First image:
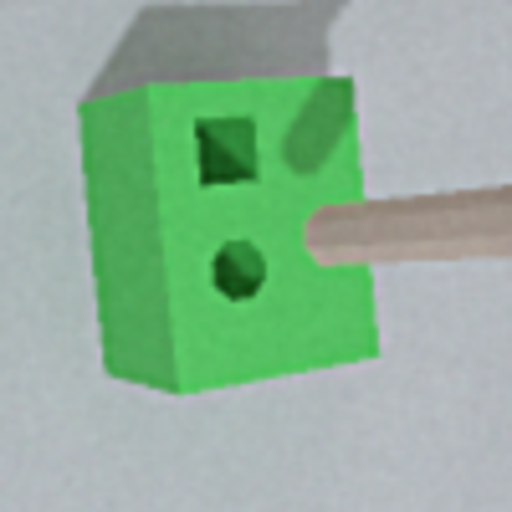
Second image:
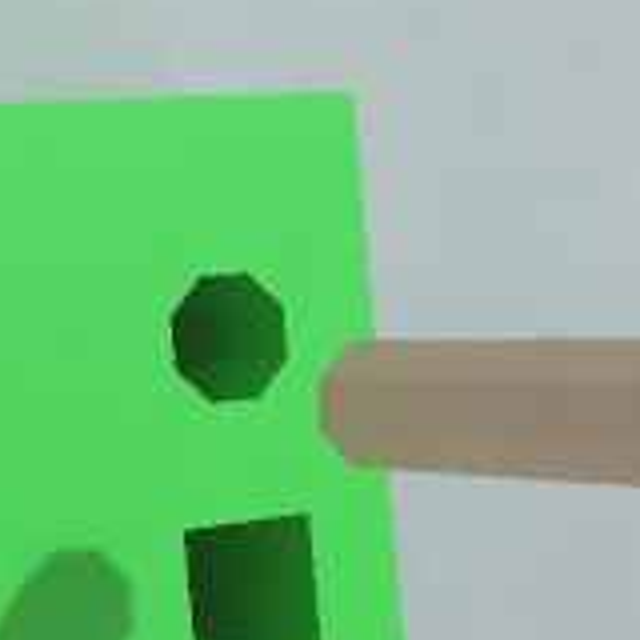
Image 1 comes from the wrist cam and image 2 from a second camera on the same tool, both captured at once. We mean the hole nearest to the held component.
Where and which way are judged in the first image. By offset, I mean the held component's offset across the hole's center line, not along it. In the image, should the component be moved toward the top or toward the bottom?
Bottom
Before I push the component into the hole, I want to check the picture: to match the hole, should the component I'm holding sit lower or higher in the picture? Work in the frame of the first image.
lower
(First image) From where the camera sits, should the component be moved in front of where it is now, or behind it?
in front
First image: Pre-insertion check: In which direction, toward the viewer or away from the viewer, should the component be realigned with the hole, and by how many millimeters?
Toward the viewer, 2.5 mm
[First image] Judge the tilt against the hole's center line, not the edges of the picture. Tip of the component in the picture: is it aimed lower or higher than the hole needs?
lower
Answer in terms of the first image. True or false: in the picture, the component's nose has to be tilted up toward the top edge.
True
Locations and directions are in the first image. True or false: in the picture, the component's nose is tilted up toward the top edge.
False
